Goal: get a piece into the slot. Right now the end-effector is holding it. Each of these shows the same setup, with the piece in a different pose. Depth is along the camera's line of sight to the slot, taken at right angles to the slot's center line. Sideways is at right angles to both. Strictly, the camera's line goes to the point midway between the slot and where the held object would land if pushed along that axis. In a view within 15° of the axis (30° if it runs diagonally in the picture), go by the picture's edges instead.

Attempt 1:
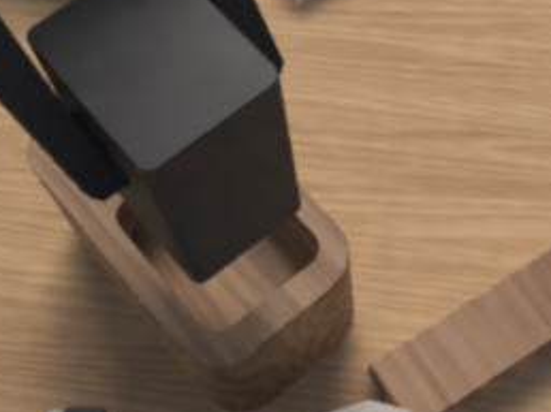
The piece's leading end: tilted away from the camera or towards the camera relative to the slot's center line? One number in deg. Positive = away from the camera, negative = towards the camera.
0

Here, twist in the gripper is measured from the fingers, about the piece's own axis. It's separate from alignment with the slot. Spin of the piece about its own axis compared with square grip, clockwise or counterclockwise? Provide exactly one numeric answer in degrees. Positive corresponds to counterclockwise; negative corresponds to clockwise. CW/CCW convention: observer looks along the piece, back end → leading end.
0

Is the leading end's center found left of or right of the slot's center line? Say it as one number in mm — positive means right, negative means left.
0.0

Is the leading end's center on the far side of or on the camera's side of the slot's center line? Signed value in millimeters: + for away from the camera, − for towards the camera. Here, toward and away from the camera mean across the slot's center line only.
0.0

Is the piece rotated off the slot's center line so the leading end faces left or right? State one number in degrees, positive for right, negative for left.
0

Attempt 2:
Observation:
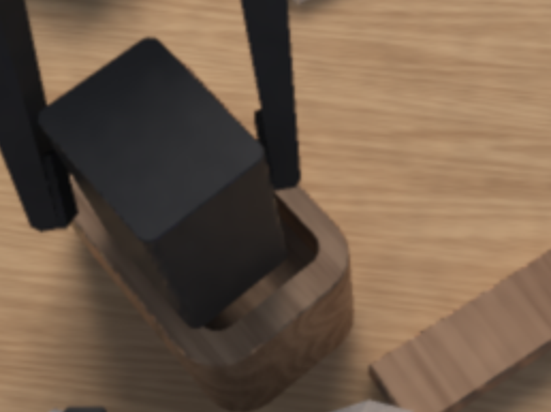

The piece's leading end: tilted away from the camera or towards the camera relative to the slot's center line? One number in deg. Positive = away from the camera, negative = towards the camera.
0

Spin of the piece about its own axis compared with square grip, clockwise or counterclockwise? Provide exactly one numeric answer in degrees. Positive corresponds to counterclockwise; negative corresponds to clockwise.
31

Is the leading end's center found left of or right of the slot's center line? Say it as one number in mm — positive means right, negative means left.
-5.2

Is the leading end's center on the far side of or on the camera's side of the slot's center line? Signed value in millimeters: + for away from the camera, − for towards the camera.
0.0

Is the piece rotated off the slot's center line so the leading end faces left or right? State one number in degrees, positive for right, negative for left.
0

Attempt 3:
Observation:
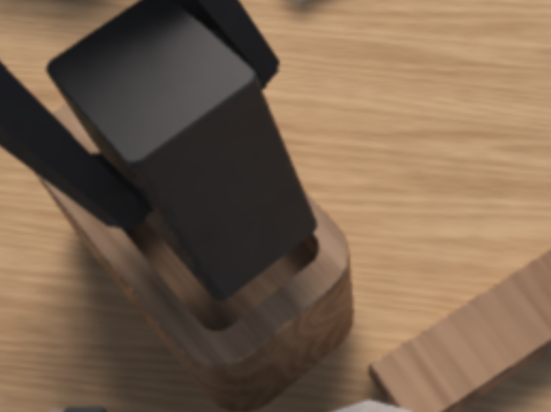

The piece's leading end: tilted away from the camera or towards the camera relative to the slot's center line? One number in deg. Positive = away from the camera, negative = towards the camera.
-13

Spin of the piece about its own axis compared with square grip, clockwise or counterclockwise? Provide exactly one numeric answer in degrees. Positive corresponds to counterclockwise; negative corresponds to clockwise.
-14

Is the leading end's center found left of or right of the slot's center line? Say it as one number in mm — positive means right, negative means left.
3.1

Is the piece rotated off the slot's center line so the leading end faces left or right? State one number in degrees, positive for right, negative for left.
6

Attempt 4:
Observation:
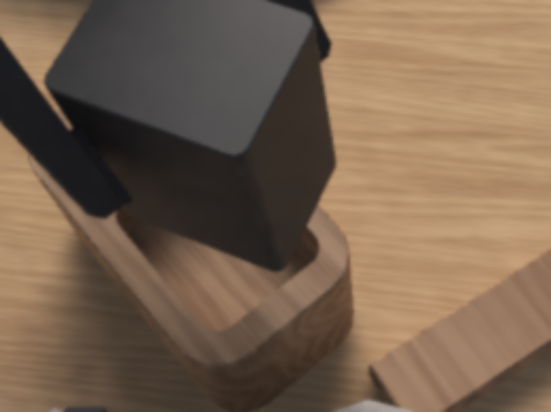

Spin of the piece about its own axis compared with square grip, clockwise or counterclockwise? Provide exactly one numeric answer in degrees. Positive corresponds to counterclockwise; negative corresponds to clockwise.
26

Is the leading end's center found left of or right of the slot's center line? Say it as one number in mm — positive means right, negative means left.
6.1

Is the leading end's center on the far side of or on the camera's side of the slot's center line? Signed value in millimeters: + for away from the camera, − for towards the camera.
-4.6

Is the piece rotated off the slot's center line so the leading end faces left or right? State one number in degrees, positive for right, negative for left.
2

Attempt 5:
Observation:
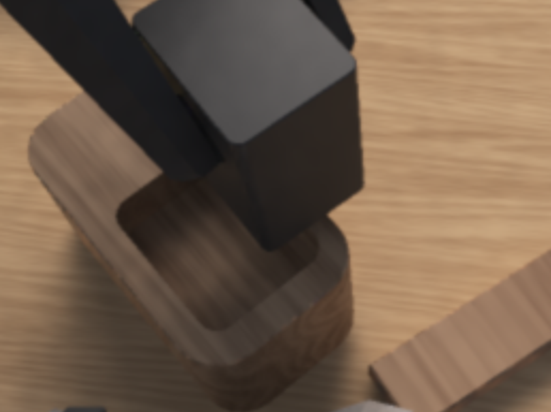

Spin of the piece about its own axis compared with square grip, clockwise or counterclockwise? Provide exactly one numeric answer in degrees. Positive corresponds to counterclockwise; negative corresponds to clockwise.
-13

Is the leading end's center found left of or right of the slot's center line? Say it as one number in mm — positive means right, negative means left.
16.2

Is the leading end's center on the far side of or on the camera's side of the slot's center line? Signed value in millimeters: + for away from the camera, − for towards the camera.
8.8

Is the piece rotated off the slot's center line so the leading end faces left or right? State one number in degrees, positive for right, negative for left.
1

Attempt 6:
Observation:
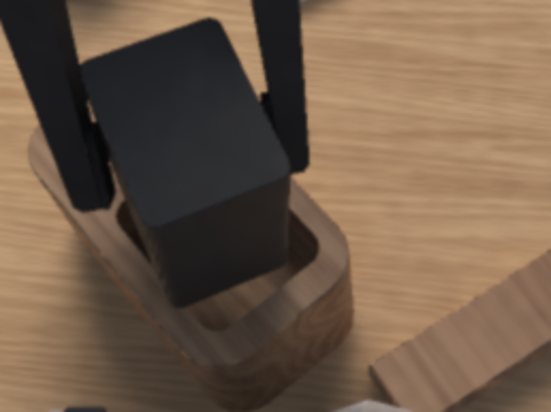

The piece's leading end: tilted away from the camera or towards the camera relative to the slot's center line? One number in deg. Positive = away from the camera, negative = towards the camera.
5

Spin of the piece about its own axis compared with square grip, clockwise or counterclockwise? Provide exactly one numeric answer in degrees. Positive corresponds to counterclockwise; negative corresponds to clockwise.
14

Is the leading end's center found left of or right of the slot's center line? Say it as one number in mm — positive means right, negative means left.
-2.1

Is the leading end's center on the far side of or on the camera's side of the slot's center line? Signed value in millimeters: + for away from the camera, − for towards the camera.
1.7

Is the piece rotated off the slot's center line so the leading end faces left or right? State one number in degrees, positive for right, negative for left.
-4

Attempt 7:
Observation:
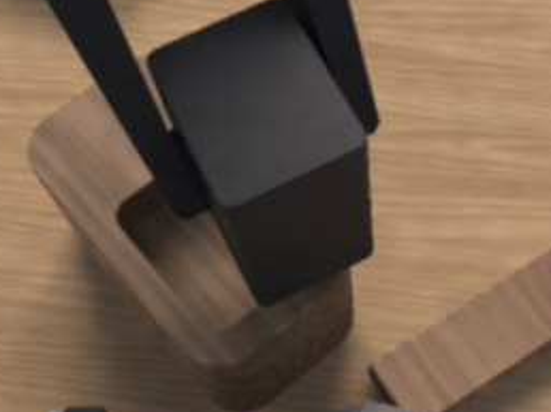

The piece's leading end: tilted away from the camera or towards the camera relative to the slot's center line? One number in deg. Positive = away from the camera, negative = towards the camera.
-1

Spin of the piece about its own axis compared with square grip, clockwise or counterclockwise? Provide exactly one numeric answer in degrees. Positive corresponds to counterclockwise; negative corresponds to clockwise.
0

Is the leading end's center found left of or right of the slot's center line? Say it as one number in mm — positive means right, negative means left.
15.0

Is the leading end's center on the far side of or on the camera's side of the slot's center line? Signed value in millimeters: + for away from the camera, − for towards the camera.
-5.6

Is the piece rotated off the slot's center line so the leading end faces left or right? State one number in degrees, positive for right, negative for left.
1

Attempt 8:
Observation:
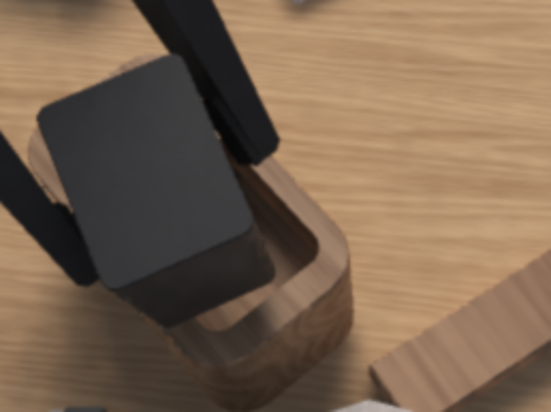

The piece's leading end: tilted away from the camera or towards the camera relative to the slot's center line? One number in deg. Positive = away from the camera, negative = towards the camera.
11

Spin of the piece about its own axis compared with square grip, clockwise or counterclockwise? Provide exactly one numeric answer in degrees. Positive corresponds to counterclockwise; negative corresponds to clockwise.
-15

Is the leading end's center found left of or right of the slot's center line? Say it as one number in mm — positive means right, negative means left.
-5.7

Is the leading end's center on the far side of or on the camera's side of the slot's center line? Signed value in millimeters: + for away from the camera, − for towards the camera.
-1.5
